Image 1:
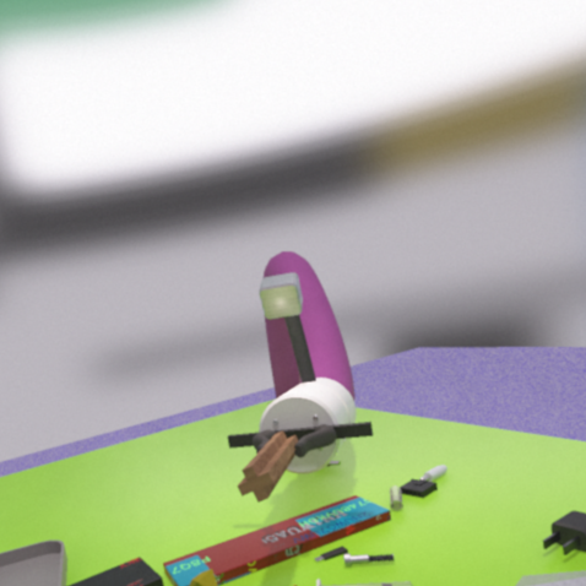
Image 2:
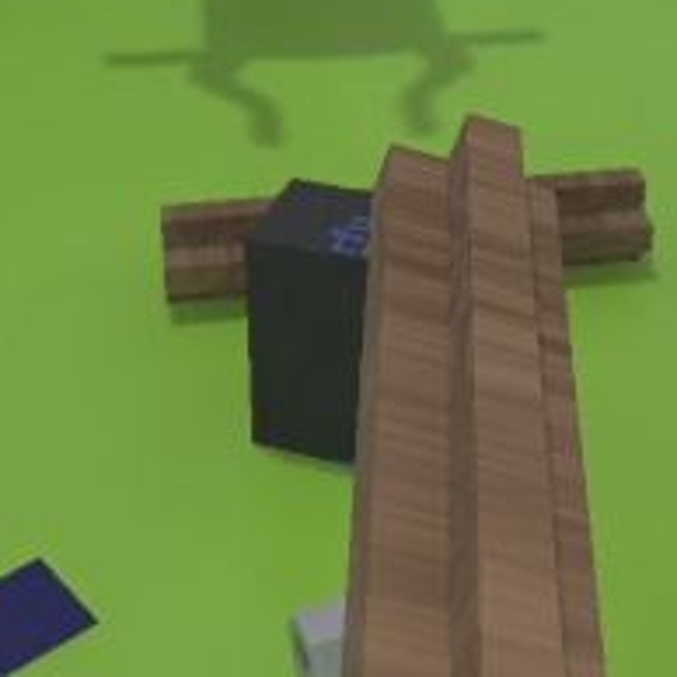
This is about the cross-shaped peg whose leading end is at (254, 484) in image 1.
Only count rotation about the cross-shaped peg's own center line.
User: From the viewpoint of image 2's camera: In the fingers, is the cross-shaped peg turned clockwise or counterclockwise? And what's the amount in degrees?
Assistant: clockwise, 18 deg

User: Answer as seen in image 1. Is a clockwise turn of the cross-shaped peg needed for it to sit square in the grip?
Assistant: yes
